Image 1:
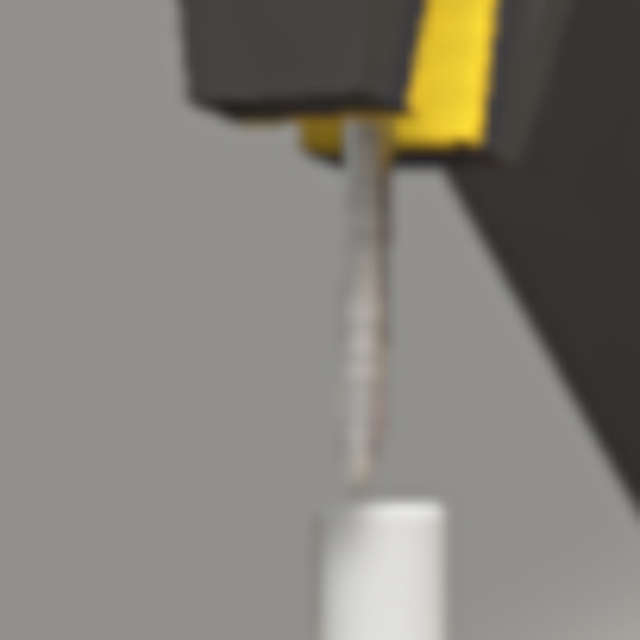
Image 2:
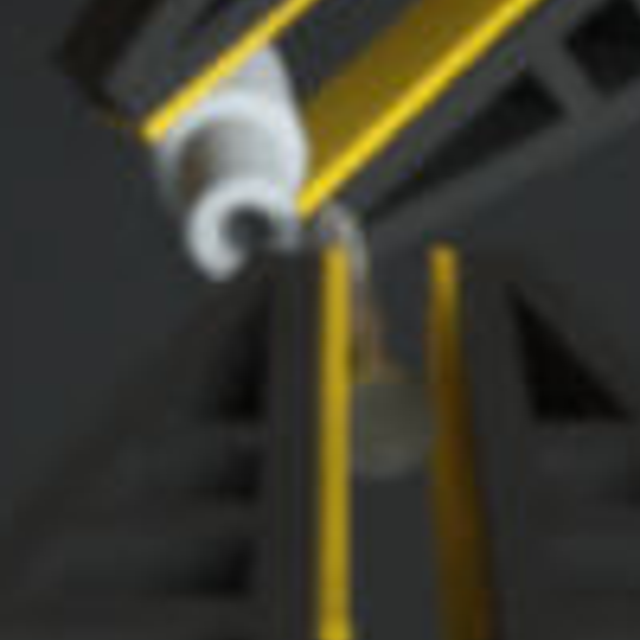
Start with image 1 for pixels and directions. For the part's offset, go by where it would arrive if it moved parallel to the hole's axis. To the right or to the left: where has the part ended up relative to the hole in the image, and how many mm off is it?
To the left, 1 mm
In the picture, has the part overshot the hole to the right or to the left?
It has overshot to the left.
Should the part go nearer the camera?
No
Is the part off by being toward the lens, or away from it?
Toward the lens, 5 mm.
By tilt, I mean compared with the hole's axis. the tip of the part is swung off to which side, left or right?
left
